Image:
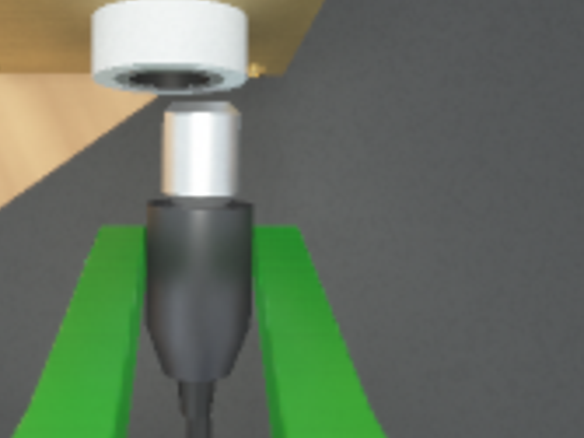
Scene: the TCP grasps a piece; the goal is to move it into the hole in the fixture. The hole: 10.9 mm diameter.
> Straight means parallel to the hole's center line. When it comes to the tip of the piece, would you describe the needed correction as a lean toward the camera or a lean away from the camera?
Away
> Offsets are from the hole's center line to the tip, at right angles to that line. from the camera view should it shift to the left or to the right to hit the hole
to the left
